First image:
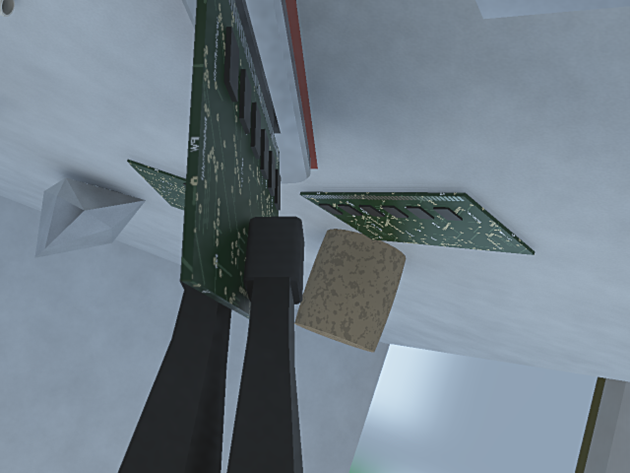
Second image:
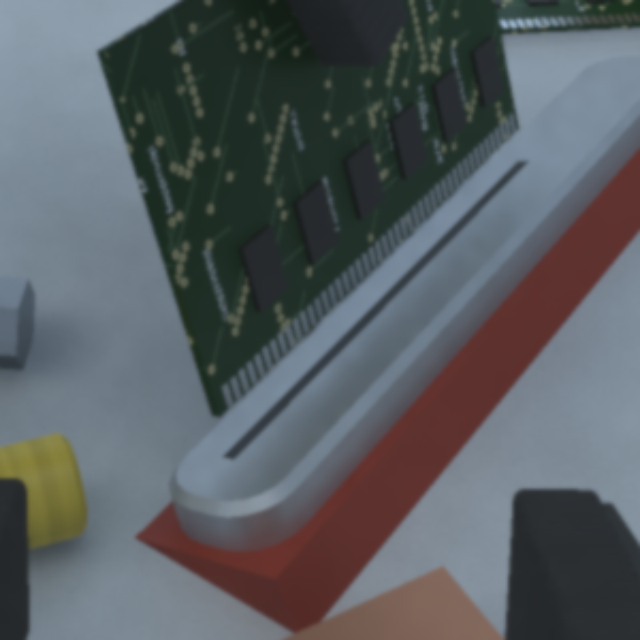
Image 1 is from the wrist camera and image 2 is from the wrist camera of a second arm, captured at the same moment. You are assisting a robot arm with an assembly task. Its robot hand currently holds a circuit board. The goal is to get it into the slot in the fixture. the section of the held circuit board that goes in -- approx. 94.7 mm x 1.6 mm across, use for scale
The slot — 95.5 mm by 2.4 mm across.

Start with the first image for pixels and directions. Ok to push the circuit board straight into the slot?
Yes. It's lined up and straight, so slide it straight in.
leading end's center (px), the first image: (254, 76)
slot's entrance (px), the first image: (254, 51)
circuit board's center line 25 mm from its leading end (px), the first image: (251, 175)
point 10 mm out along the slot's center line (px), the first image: (252, 88)
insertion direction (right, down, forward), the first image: [0.00, -0.97, 0.24]
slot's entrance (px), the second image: (395, 289)
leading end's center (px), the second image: (386, 254)
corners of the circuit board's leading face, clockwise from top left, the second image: (221, 407), (506, 134), (513, 134), (230, 409)
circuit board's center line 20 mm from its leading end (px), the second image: (359, 146)
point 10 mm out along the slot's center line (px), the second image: (382, 237)
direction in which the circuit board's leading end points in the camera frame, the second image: [0.25, 0.88, 0.40]
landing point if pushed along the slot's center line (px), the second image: (394, 289)
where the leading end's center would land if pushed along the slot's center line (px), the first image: (254, 51)
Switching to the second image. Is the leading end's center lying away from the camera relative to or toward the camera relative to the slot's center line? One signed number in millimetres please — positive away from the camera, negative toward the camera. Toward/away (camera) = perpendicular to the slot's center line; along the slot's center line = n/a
0.1
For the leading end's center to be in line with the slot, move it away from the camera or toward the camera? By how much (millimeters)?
0.1 mm toward
